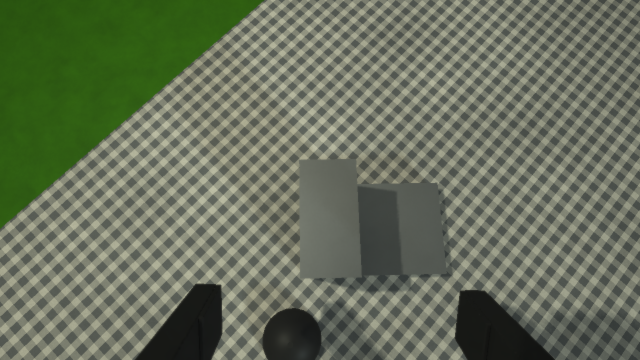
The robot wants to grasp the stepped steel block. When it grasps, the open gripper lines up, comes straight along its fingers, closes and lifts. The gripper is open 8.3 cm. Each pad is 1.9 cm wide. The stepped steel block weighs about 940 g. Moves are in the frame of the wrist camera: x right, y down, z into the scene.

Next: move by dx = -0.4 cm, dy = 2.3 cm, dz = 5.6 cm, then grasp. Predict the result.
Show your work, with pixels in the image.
Open fingertips: (243, 316) and (407, 319)
Their height above the table: 2.4 cm
Way in: clear.
Between the pads: nothing. They close 1.2 cm to the side of it.
Answer: The fingers miss it, and close on air.

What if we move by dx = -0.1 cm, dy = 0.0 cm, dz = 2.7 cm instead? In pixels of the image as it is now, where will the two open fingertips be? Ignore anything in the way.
(237, 286) and (431, 291)

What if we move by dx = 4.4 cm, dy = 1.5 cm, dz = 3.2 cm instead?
(342, 317) and (529, 321)

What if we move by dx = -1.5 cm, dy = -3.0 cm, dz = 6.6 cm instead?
(227, 209) and (382, 213)

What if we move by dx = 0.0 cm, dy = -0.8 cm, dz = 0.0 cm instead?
(222, 286) and (456, 291)

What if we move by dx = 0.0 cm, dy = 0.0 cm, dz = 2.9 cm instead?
(240, 284) and (431, 289)

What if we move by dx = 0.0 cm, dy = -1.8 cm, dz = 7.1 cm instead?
(256, 229) and (407, 233)

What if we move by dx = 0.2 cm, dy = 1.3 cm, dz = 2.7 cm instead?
(242, 317) and (436, 322)

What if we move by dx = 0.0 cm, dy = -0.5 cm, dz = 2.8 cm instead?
(239, 273) and (432, 278)
